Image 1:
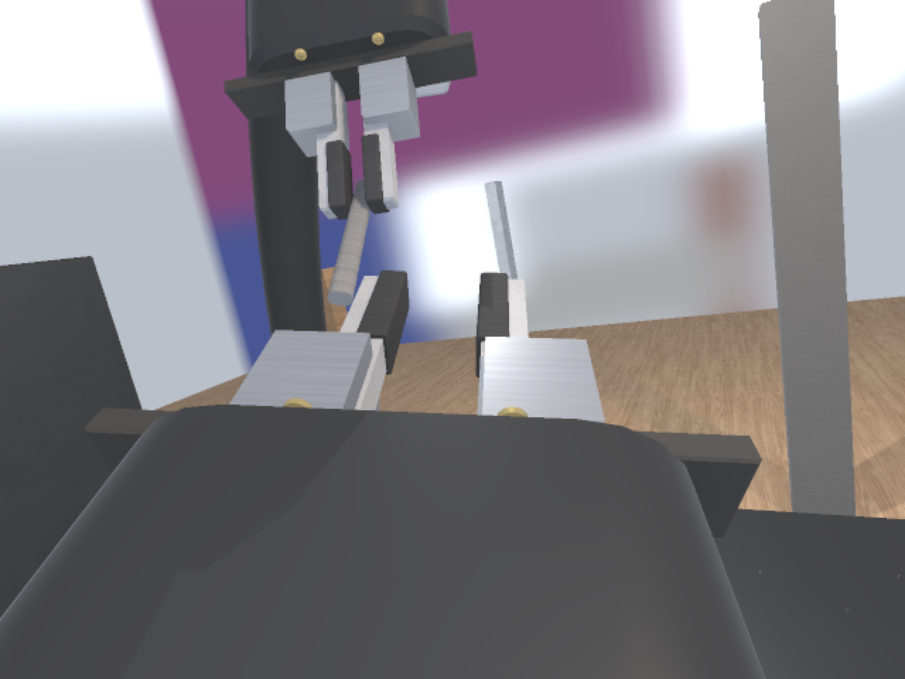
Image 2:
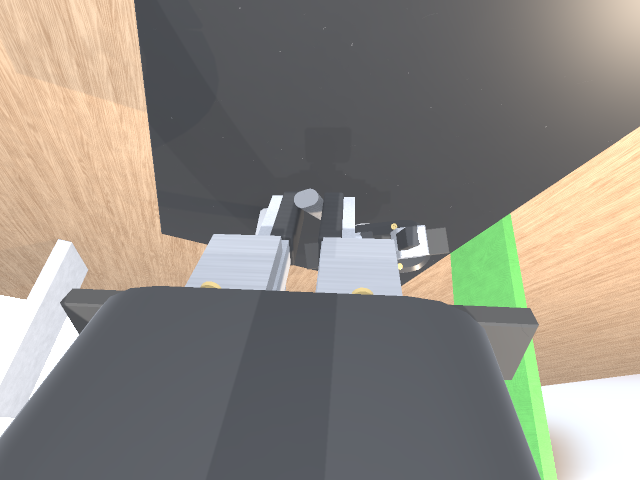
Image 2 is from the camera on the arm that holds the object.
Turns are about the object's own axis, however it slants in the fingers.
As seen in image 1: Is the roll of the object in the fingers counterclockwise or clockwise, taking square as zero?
clockwise
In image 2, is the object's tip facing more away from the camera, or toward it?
away
